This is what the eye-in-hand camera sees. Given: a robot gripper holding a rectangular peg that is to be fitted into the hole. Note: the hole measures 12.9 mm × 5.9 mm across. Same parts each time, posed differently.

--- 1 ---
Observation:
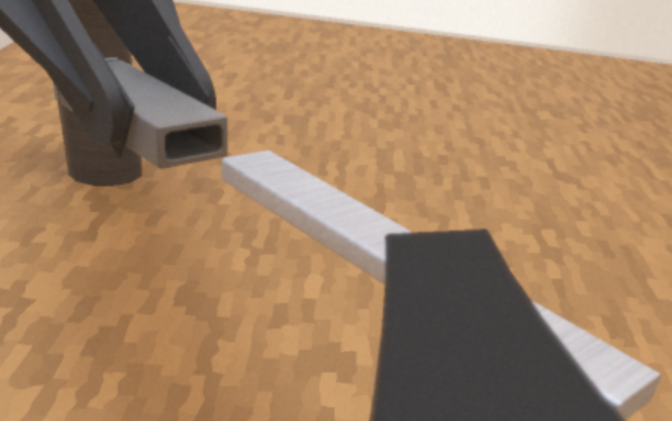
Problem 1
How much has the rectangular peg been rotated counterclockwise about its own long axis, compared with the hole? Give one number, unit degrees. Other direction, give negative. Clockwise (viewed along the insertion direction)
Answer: -1

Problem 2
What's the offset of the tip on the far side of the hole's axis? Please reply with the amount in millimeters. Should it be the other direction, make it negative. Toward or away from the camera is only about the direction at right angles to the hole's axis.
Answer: 7

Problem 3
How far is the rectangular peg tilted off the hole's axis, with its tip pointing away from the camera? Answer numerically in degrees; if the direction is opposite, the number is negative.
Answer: -1

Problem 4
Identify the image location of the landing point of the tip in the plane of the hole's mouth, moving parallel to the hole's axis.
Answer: [223, 152]

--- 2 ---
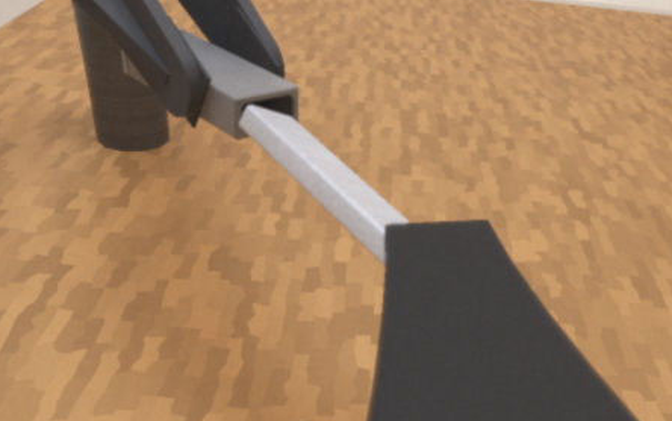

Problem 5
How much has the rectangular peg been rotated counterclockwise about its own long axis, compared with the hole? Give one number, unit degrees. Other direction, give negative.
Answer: -24

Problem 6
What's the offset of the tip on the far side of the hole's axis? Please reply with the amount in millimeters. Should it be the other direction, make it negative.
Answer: -3

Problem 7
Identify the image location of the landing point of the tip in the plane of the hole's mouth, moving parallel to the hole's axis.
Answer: [255, 116]
